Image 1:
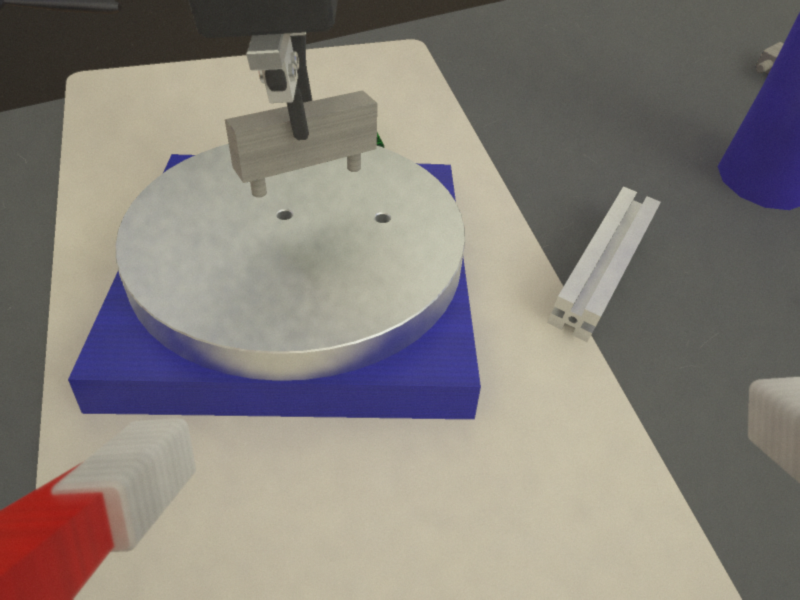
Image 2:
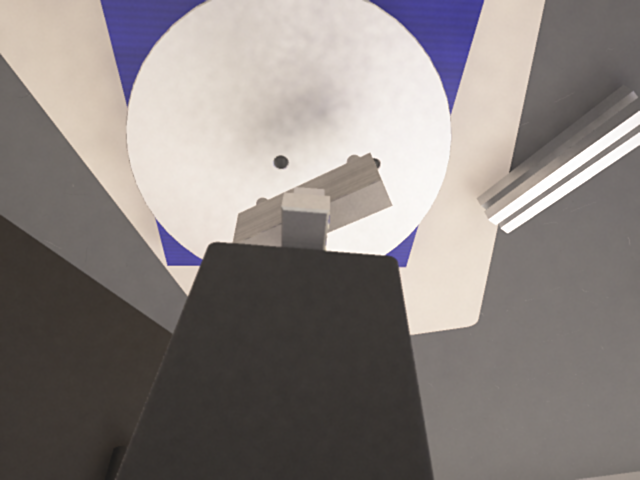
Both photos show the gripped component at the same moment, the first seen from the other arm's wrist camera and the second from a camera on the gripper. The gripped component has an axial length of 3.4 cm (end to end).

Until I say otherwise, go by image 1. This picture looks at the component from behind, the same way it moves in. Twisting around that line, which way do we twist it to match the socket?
Clockwise.
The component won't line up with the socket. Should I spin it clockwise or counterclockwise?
Spin it 29° clockwise.
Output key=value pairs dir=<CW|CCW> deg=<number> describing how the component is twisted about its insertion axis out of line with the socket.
dir=CCW deg=29
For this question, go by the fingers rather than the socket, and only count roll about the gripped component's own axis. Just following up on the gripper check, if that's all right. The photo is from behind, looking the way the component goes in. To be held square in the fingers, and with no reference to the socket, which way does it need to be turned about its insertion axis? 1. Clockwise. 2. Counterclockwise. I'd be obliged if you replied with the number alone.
1
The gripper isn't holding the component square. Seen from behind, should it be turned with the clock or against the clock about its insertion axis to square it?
It should be turned with the clock.
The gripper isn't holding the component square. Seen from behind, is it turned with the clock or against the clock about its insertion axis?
It's turned against the clock.
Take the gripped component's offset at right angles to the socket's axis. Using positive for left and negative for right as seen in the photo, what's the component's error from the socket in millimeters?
+10.7 mm
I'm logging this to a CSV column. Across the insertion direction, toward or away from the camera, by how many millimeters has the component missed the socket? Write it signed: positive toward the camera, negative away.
-1.3
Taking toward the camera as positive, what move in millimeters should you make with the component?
1.3 mm
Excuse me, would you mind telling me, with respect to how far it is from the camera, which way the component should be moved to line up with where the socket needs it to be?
Nearer the camera
